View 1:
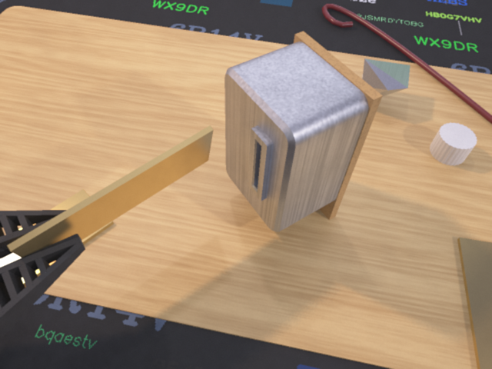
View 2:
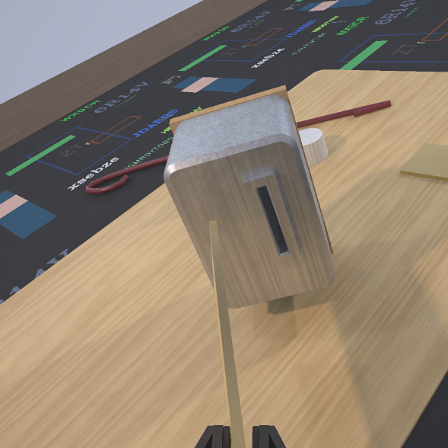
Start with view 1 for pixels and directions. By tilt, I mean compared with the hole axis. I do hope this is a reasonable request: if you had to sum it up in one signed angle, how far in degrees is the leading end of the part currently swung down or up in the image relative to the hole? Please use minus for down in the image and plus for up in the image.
+7°
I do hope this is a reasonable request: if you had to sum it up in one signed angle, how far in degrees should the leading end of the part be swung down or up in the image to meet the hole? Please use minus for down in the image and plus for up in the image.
-7°
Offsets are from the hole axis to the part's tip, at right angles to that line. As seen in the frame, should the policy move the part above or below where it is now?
Below
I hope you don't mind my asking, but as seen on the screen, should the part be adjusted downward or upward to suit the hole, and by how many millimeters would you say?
Downward, 18 mm
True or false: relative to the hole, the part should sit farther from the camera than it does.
False
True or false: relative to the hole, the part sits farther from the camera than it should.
True
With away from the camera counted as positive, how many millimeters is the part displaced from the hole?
12 mm
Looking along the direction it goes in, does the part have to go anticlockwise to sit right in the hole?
Yes
